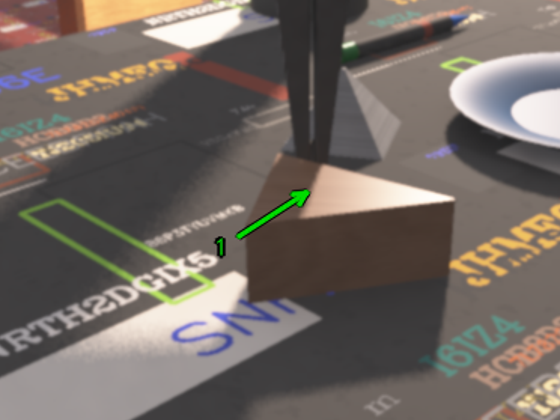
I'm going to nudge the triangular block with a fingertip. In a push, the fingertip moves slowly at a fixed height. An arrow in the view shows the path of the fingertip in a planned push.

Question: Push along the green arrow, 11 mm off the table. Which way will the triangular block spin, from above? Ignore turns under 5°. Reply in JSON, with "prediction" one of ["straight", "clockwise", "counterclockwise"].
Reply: {"prediction": "clockwise"}
